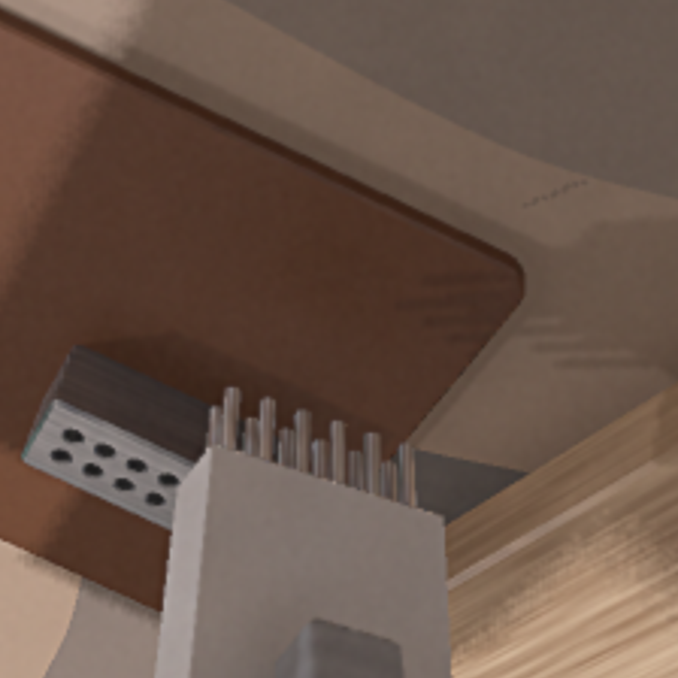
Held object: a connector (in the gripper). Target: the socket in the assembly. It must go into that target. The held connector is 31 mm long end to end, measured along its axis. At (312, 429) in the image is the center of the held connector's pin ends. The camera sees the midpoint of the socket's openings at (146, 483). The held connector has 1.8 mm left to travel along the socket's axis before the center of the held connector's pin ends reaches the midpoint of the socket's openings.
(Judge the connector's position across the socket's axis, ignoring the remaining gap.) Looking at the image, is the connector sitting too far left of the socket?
No
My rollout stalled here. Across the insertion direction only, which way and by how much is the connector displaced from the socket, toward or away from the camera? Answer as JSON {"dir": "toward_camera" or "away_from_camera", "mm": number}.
{"dir": "toward_camera", "mm": 16}
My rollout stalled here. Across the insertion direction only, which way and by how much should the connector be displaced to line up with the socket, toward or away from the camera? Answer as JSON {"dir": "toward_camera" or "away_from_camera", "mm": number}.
{"dir": "away_from_camera", "mm": 16}
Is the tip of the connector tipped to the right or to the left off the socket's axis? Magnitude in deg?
7° left
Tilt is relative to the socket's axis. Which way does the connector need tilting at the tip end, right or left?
Right
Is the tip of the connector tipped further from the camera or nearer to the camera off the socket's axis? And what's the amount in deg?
8° nearer
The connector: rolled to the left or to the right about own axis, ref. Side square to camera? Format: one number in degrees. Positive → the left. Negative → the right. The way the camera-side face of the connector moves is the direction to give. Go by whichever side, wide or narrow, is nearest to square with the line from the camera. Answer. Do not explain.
-24
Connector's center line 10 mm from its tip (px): (309, 532)
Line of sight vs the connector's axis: 58°
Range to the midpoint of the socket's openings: 14.0 cm
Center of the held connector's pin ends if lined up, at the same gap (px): (141, 498)
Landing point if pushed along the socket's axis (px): (314, 414)
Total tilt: 11°
